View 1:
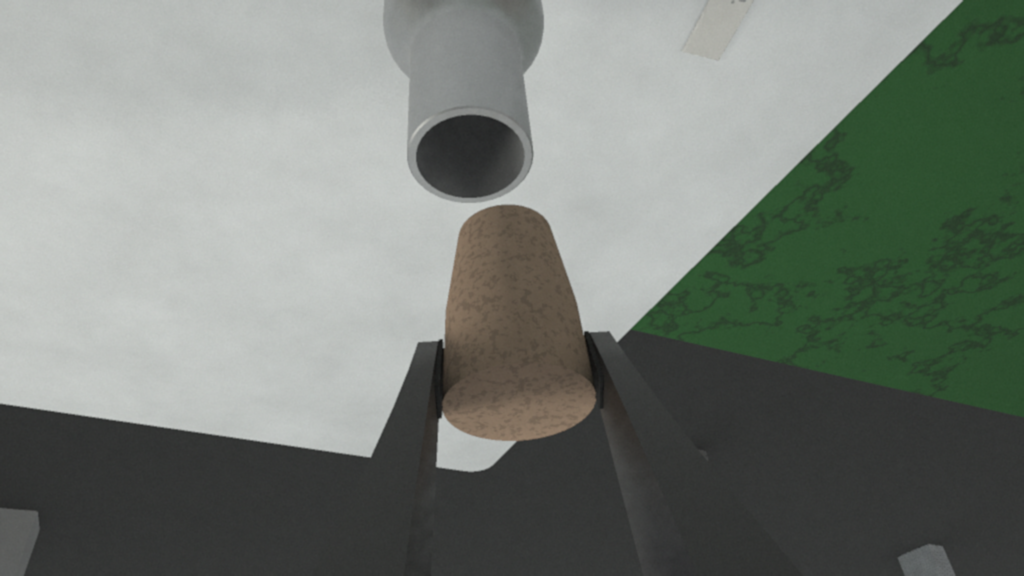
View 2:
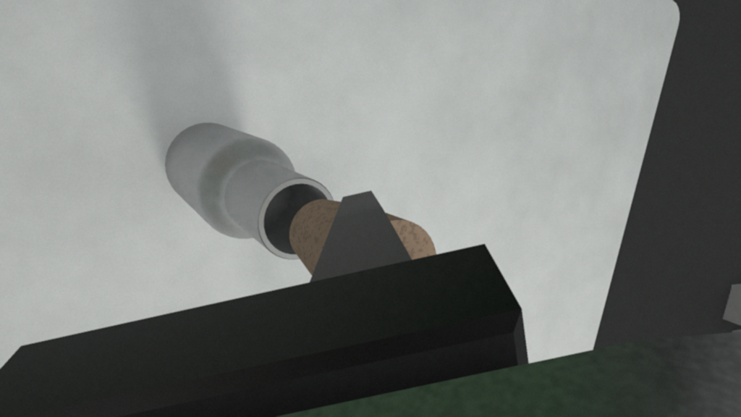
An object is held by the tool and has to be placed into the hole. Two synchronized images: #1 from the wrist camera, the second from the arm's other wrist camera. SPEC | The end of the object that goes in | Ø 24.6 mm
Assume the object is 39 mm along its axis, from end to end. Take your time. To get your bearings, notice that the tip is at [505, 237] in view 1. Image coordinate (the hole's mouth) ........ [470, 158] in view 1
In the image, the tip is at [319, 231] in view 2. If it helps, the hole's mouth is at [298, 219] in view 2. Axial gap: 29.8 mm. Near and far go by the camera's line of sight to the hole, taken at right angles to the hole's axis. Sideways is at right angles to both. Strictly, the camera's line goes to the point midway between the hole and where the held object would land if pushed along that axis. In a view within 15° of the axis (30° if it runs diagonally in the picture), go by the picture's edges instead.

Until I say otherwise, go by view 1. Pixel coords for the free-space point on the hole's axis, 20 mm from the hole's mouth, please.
[473, 220]

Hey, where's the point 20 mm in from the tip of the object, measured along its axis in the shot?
[511, 317]

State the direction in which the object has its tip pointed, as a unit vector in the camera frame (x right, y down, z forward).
[-0.07, -0.78, 0.63]

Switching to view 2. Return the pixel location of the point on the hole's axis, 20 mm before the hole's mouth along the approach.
[324, 234]

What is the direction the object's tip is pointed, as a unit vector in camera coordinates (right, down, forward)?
[-0.51, -0.23, 0.83]

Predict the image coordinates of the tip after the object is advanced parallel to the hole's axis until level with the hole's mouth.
[281, 208]

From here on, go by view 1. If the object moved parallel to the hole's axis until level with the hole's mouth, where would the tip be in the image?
[497, 142]

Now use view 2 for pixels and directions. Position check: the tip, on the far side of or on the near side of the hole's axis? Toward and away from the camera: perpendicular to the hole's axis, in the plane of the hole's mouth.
Near side

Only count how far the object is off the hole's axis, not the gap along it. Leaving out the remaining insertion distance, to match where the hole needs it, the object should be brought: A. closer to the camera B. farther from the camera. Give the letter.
B
